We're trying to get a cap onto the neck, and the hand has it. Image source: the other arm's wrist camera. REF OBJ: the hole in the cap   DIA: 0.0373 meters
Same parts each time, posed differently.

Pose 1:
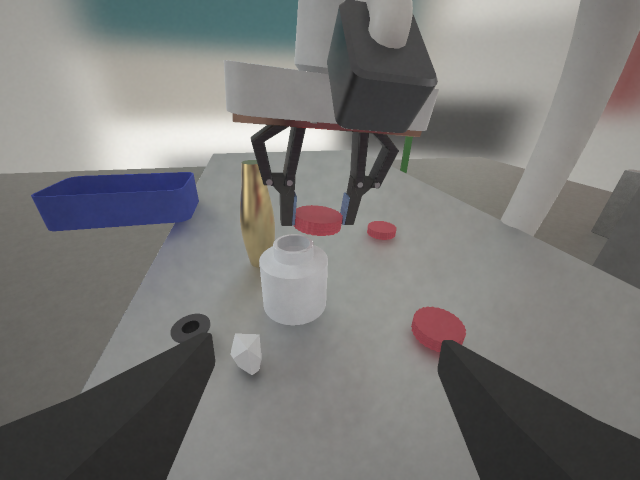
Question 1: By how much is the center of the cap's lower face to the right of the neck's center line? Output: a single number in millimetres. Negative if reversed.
21

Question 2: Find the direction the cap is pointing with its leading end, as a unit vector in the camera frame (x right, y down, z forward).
[-0.10, 0.89, 0.44]

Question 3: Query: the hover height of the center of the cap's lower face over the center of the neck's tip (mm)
15 mm

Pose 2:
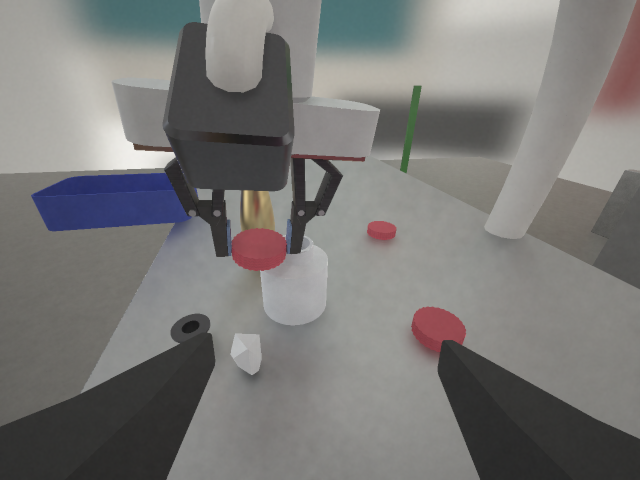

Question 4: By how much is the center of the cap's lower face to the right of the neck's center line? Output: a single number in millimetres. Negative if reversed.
-29

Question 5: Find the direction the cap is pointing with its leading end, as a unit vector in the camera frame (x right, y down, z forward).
[-0.12, 0.83, 0.54]

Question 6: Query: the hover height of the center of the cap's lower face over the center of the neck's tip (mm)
3 mm

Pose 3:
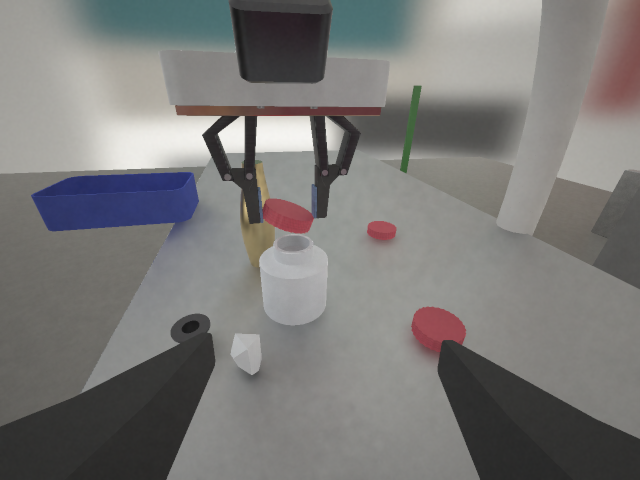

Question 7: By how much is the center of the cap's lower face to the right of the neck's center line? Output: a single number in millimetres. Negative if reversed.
-6

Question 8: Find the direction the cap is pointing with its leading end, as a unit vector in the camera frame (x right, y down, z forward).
[-0.35, 0.86, 0.36]

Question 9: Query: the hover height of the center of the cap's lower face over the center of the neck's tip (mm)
22 mm

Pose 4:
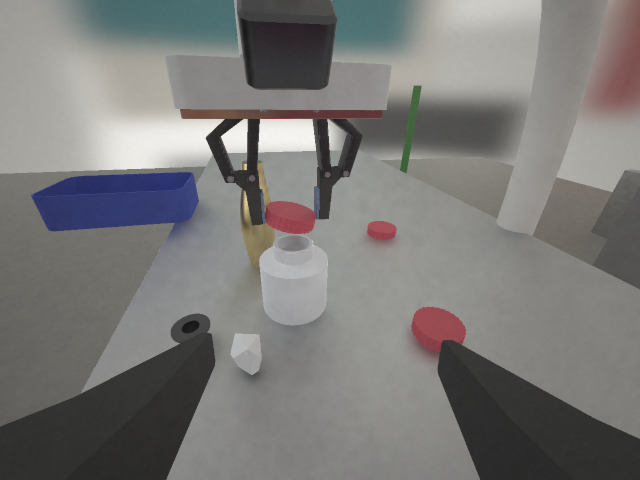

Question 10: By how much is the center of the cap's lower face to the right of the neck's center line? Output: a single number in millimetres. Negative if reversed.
-3

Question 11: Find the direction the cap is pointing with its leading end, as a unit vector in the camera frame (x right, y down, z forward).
[-0.23, 0.88, 0.42]

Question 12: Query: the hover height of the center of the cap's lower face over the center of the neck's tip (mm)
20 mm

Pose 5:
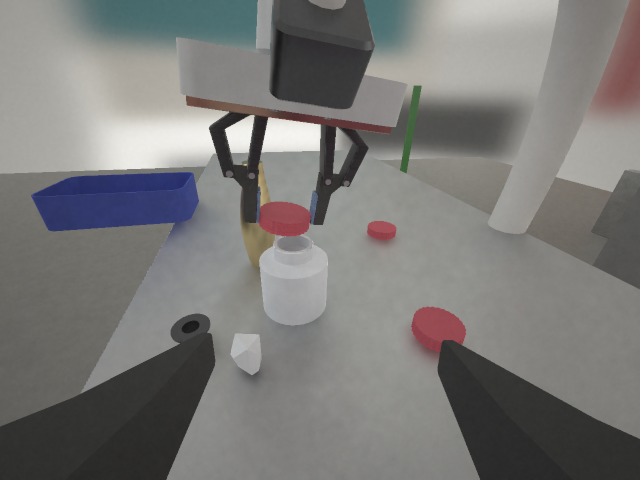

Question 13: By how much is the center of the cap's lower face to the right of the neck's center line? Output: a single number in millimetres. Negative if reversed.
-7

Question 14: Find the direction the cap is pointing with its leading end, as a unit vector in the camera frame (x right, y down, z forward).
[-0.16, 0.86, 0.49]

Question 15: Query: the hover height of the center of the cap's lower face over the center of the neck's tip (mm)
20 mm

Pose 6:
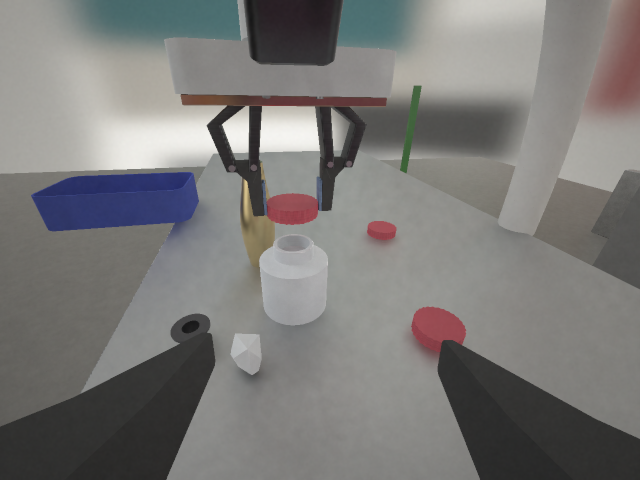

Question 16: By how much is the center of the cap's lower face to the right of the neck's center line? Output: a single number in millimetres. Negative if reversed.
0

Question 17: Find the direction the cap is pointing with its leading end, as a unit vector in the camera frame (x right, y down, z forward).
[-0.01, 0.88, 0.47]

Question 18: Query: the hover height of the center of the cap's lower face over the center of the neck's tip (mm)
28 mm

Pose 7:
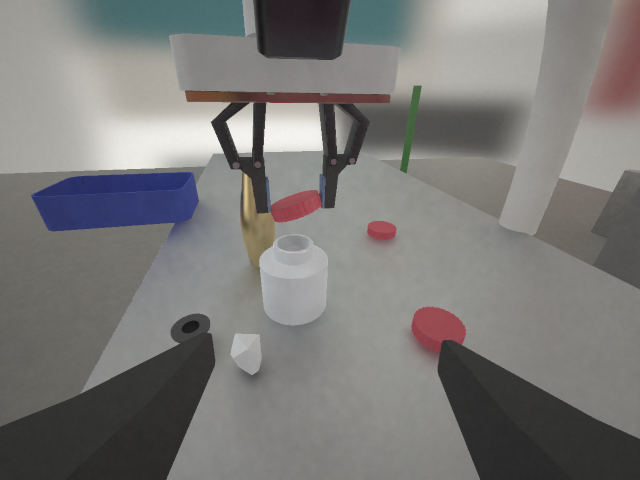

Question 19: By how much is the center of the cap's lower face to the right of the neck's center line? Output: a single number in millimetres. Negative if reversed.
4

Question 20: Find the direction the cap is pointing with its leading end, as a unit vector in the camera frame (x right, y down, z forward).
[0.31, 0.88, 0.35]

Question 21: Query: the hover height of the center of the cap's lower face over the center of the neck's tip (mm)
30 mm
